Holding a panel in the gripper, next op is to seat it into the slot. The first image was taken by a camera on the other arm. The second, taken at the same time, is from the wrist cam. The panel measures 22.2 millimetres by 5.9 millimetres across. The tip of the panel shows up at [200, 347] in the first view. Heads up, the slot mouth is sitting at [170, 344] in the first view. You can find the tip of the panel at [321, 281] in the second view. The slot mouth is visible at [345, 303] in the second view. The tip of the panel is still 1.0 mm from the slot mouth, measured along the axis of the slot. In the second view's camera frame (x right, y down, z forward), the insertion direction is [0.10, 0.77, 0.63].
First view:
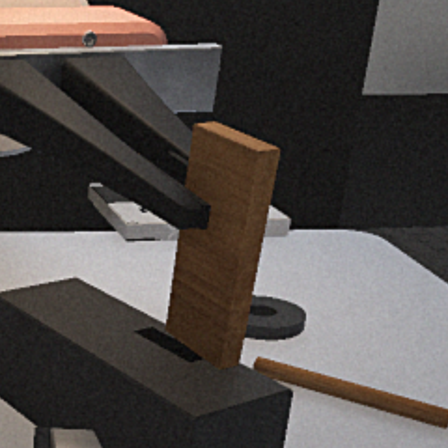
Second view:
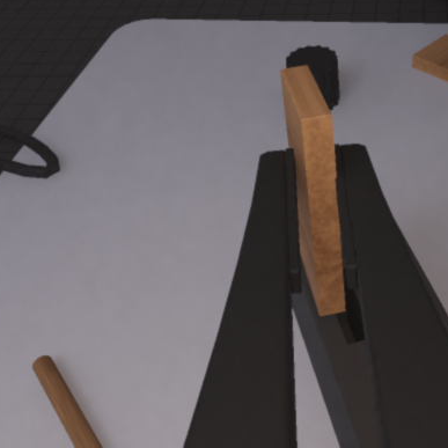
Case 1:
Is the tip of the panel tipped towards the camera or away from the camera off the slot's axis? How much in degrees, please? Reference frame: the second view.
towards, 5 degrees
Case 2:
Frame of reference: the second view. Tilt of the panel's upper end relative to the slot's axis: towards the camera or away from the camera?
away
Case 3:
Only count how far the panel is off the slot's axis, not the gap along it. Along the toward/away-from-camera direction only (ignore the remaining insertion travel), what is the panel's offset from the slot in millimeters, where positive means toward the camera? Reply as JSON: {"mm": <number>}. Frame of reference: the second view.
{"mm": -6.3}
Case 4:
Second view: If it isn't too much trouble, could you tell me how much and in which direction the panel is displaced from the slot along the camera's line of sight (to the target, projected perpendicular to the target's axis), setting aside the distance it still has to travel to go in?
6.3 mm away from the camera
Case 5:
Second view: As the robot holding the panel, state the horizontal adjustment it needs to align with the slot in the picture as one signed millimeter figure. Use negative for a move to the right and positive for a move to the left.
-5.2 mm
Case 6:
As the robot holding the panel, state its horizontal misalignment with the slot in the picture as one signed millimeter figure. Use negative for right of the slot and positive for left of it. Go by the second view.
+5.2 mm
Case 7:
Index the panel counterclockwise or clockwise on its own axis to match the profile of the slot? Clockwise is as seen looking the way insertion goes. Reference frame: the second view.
counterclockwise
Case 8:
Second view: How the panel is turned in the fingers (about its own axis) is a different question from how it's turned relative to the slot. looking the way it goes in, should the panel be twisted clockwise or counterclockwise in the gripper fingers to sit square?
clockwise
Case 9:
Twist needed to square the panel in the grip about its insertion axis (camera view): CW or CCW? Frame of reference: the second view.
CW
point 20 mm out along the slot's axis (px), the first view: [178, 267]
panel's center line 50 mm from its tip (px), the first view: [234, 144]
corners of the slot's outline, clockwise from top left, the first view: [132, 331], [152, 326], [209, 357], [189, 362]
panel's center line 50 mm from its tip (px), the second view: [305, 98]
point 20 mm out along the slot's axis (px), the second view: [341, 242]
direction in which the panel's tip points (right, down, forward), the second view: [0.10, 0.82, 0.57]
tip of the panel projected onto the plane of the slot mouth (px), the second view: [322, 284]
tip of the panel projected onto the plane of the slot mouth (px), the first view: [200, 351]
